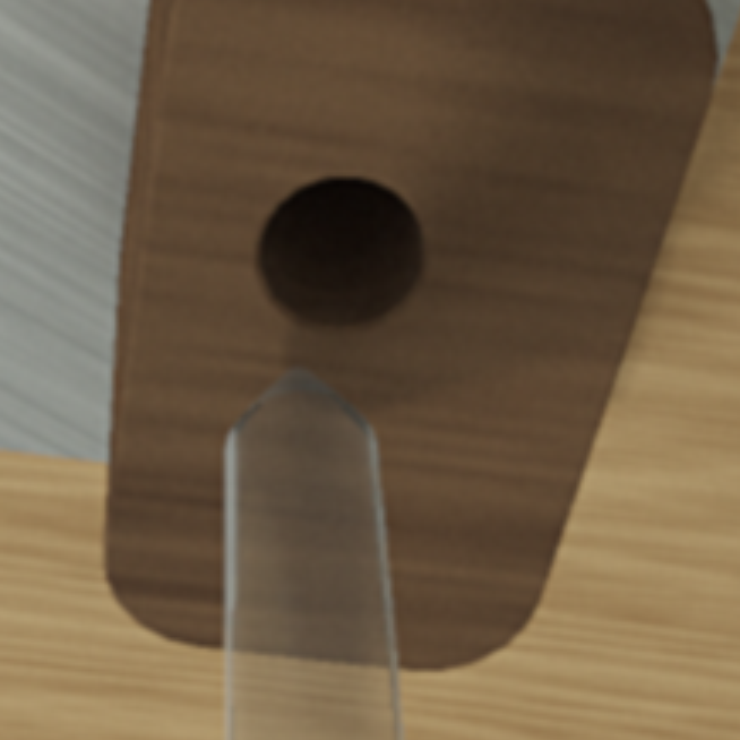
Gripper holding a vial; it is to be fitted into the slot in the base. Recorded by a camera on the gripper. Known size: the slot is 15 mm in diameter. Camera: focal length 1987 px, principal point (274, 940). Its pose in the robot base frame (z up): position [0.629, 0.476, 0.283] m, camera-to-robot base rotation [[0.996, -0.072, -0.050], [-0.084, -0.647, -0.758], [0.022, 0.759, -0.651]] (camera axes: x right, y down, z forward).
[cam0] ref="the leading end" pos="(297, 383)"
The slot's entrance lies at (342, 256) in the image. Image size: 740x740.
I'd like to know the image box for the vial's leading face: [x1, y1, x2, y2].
[279, 367, 316, 399]
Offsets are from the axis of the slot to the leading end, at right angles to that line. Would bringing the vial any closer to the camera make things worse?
No
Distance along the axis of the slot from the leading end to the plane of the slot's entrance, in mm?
2 mm
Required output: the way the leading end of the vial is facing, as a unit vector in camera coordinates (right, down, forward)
[-0.02, -0.73, 0.68]
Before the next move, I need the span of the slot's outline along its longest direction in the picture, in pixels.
166 px
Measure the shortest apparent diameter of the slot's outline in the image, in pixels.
150 px
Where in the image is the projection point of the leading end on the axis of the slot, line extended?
(343, 269)
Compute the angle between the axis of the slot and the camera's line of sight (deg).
30.5°
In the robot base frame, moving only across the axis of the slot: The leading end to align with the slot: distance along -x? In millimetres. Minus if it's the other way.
-5
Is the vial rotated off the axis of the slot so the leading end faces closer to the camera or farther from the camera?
farther
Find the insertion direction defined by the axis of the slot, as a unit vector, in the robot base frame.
[0.00, 0.00, -1.00]
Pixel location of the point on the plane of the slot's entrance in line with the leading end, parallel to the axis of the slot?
(297, 370)
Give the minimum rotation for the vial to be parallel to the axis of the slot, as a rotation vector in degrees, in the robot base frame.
[2, 0, 0]
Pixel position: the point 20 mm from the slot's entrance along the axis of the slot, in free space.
(352, 383)
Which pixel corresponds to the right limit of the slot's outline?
(424, 250)
